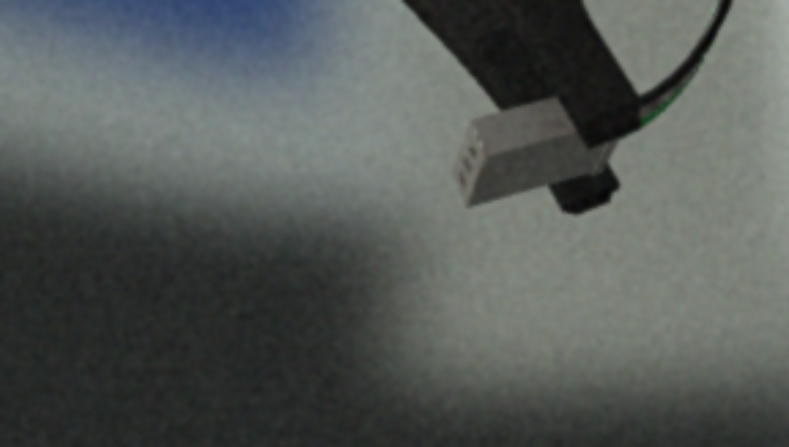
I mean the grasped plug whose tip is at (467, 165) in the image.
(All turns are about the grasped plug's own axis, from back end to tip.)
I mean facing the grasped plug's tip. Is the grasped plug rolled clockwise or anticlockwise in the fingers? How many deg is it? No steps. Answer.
1° clockwise
